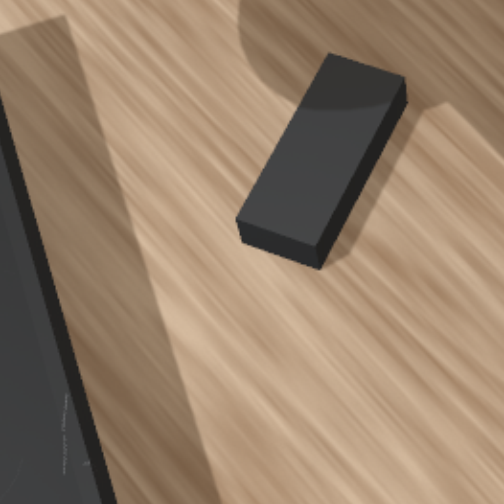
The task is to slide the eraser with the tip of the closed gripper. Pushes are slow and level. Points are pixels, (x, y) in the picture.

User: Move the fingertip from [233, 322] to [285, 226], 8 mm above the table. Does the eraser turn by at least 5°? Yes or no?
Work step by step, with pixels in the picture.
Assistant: In the picture, it goes mostly up.
The center of mass is at [324, 159]. Projected to the push's height, it's at [323, 155].
The push's line passes through the center of mass.
Pushing up, through the center of mass, slides it with almost no turn.
Answer: No
